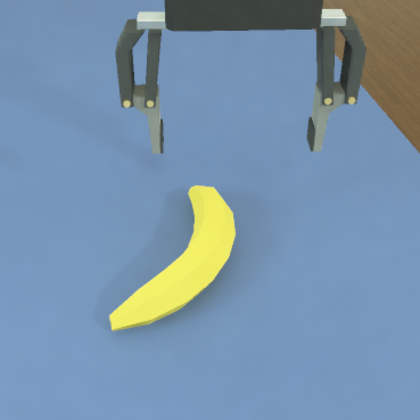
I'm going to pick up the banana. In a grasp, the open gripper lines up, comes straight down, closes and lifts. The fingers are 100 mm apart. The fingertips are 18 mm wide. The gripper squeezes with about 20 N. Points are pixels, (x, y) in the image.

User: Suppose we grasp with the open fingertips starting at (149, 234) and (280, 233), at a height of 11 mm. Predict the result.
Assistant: It's held firmly, and lifts cleanly.
